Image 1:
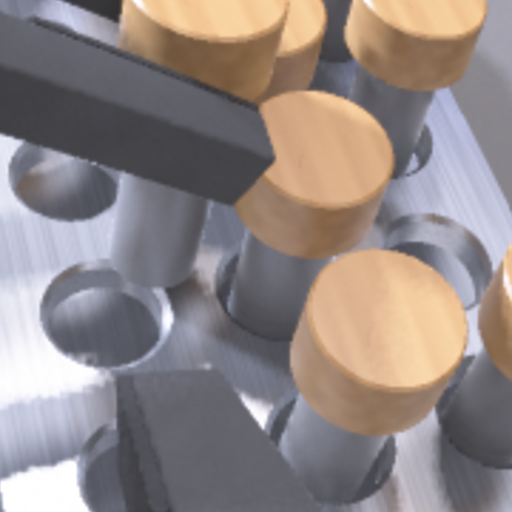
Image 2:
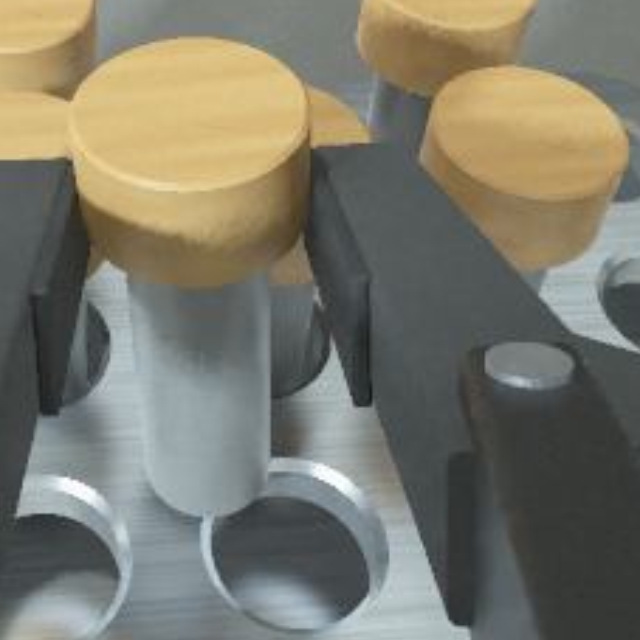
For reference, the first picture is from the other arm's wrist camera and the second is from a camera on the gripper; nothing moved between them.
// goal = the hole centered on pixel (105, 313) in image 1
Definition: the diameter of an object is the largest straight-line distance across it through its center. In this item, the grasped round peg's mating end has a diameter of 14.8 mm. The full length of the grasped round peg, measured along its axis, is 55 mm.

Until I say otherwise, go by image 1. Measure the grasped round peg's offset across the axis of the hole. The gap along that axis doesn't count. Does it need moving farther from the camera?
No.
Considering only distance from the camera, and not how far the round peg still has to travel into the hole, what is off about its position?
It is too far from the camera
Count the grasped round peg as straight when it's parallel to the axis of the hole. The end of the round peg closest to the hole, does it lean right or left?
It leans left.
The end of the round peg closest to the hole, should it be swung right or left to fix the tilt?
It should be swung right.
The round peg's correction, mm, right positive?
-6.2 mm
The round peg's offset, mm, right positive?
6.2 mm
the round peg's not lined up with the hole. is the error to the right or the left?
to the right
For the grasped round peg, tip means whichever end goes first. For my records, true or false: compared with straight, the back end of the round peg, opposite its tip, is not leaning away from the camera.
False
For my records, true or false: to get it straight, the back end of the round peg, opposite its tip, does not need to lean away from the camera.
True
